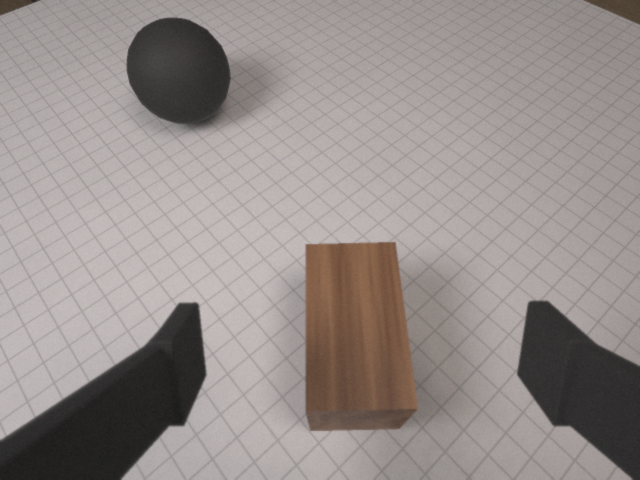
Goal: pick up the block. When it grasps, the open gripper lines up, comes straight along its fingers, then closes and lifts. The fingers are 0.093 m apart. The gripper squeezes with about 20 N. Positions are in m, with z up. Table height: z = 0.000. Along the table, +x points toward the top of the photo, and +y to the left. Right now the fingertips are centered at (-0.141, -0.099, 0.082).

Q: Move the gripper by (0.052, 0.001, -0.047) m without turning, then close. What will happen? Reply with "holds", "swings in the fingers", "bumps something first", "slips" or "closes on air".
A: holds

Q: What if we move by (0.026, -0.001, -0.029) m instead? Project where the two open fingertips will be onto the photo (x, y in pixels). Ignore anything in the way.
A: (235, 299) and (478, 298)
